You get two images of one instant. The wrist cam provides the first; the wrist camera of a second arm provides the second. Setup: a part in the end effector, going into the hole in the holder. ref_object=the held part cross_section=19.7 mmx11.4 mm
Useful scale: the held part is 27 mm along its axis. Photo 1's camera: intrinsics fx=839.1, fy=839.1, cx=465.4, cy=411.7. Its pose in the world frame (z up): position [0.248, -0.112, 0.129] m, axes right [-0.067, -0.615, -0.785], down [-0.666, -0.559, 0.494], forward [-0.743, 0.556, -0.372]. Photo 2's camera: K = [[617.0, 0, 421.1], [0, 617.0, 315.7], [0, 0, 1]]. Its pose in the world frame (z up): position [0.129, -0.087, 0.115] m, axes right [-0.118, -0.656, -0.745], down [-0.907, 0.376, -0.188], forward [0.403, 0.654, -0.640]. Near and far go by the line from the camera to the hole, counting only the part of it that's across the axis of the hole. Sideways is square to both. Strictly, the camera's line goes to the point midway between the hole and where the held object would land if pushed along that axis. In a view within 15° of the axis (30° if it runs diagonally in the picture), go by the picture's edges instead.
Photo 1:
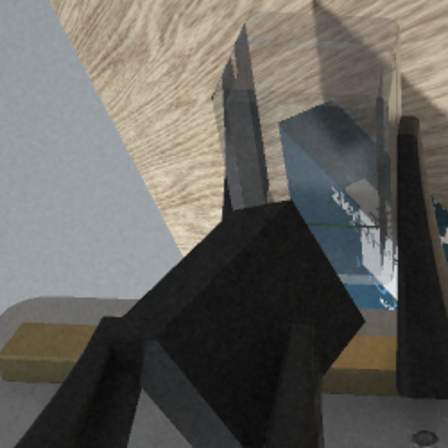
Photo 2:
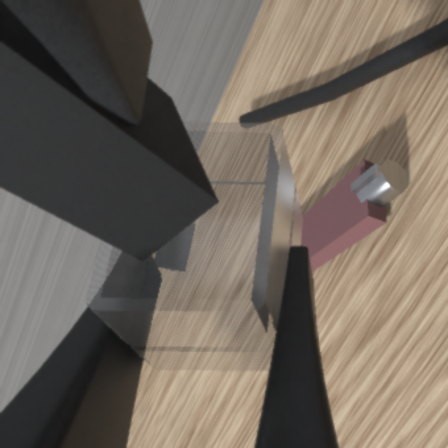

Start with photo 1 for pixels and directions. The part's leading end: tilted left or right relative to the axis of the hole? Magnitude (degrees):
right, 23°

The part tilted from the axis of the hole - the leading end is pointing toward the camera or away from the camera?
toward

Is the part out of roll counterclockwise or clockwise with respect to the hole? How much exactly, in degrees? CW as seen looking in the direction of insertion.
counterclockwise, 28°

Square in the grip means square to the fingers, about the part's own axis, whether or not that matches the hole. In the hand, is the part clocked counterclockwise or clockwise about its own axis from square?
counterclockwise

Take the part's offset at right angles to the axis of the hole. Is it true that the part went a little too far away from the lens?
Yes

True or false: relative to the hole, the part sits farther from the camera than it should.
True

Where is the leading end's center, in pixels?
(302, 264)

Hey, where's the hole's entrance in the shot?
(310, 196)

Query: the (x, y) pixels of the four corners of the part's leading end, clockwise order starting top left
(239, 211), (292, 201), (362, 316), (310, 319)

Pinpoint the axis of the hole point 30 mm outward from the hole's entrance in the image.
(276, 342)

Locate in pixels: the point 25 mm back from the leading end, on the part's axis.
(189, 391)

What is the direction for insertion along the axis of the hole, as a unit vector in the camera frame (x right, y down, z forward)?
[0.01, -0.75, 0.67]

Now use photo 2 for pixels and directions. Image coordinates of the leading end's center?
(161, 177)

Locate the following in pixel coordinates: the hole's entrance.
(191, 209)

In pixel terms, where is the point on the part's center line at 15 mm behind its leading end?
(49, 99)

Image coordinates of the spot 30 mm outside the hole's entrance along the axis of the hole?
(99, 30)

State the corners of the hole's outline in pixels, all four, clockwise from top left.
(139, 129), (270, 133), (251, 299), (100, 297)

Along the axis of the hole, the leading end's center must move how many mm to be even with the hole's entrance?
11.4 mm

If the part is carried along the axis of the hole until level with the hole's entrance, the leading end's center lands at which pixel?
(189, 228)

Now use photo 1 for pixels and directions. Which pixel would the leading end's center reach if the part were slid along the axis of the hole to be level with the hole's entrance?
(313, 215)
